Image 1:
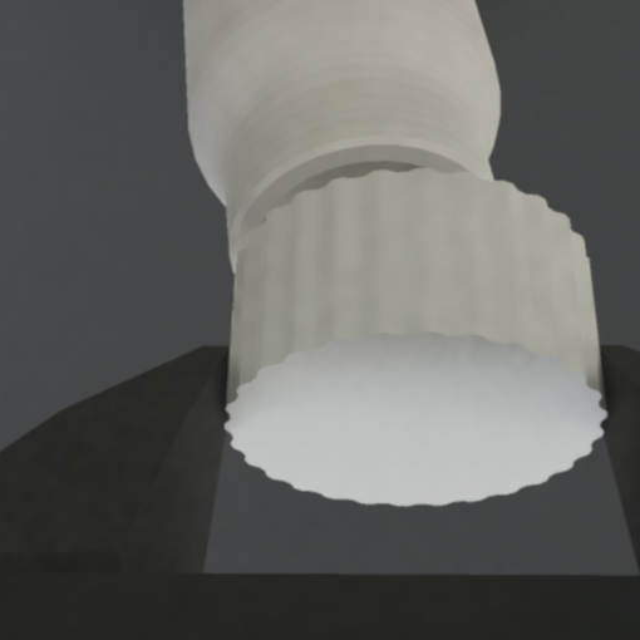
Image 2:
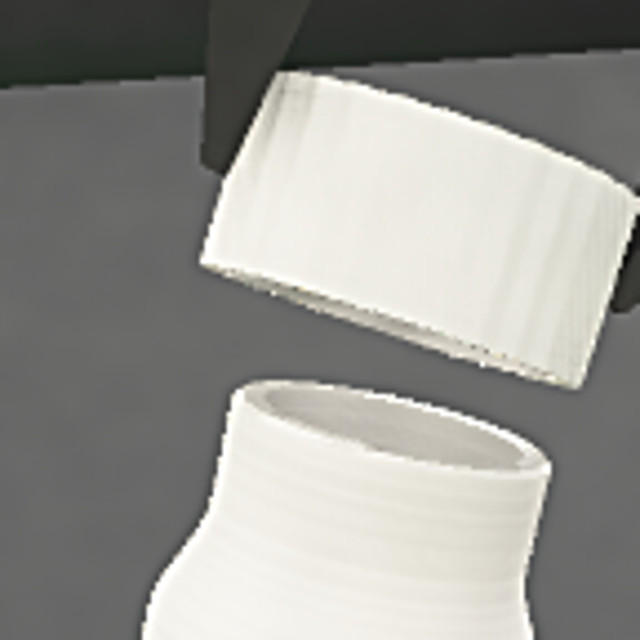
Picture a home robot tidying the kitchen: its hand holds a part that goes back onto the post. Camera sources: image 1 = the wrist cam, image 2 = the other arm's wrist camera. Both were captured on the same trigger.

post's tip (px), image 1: x=367, y=247
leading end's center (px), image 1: x=410, y=280
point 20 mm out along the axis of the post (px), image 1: x=388, y=362
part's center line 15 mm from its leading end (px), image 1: x=412, y=386
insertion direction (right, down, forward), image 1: [-0.11, -0.75, 0.65]
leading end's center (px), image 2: x=390, y=326
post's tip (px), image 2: x=394, y=424
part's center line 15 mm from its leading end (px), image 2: x=432, y=193
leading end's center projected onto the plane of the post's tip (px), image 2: x=368, y=428
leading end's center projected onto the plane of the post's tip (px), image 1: x=397, y=217
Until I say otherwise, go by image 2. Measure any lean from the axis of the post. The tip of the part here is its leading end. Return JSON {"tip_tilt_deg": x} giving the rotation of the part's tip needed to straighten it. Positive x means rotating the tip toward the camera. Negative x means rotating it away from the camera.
{"tip_tilt_deg": -10.6}
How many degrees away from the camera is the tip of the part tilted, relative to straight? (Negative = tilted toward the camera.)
-10.6°
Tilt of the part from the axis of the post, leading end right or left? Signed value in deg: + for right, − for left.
-5.0
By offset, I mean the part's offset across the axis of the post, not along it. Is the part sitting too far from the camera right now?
No
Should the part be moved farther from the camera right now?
Yes
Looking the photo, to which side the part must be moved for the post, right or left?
Right
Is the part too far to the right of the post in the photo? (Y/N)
N
